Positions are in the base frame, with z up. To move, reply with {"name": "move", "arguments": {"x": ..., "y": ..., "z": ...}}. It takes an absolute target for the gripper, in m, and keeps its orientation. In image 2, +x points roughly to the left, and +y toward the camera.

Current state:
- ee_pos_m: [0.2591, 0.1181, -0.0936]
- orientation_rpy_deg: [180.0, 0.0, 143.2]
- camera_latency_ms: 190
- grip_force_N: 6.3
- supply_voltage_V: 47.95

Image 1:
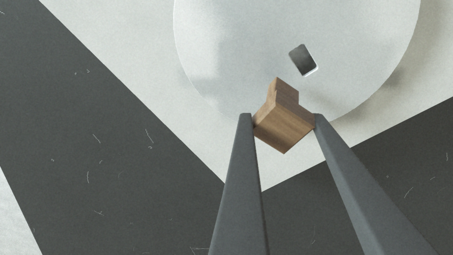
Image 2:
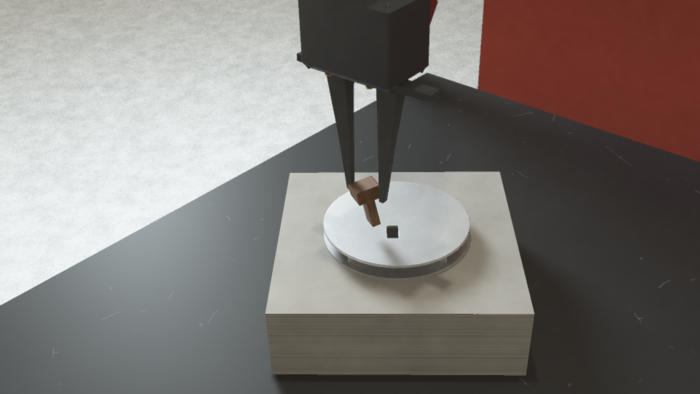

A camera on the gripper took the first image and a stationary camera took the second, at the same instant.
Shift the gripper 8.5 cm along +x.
{"name": "move", "arguments": {"x": 0.3441, "y": 0.1181, "z": -0.0936}}
